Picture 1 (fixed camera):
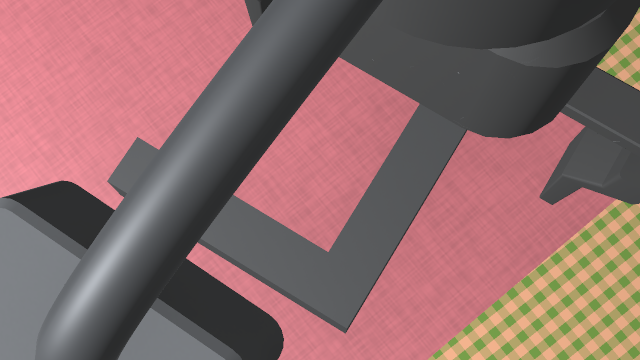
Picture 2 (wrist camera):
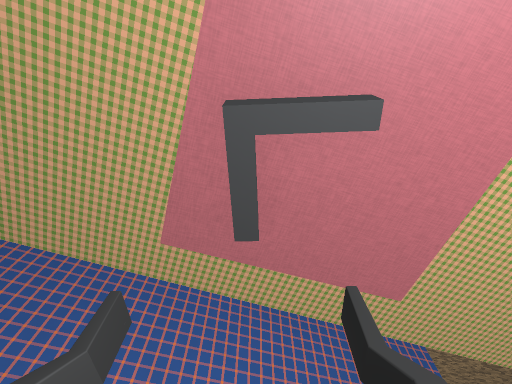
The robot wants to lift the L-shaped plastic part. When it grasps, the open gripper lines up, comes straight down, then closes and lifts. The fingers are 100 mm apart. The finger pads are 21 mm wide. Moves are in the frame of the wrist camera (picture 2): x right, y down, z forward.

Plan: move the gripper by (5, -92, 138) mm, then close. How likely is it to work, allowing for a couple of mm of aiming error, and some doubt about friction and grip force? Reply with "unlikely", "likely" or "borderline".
likely

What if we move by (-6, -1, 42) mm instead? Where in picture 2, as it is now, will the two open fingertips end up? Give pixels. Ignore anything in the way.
(148, 278) and (311, 274)
